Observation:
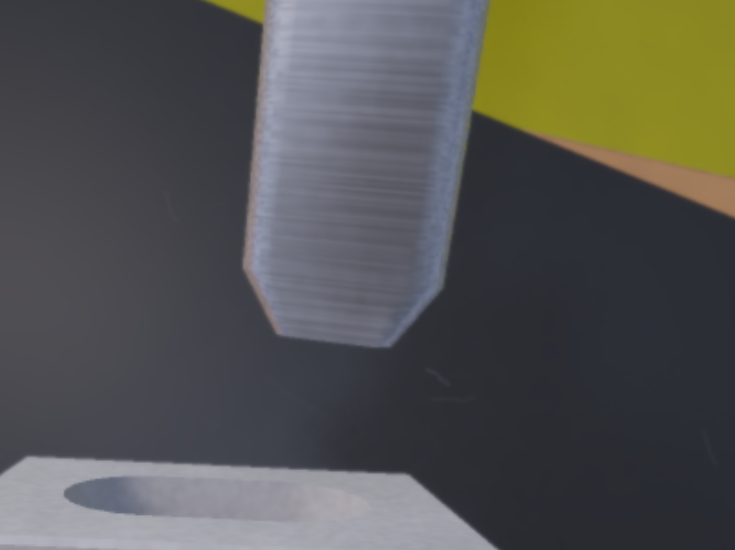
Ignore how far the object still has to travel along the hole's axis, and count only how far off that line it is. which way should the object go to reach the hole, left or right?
left
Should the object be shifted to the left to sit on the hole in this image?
Yes
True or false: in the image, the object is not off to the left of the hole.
True
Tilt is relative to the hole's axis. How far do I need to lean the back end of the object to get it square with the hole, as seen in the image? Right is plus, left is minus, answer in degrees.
-2°
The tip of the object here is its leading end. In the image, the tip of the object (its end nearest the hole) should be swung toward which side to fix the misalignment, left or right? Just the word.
right
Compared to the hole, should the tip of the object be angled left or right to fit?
Right.
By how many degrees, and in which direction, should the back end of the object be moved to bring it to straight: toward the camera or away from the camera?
8°, away from the camera
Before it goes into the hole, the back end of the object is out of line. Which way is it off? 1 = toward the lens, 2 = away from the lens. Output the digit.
1
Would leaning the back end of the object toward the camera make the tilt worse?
Yes
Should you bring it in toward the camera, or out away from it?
In toward the camera
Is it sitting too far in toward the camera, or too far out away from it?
Too far out away from it
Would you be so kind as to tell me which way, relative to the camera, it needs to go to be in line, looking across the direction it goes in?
Toward the camera
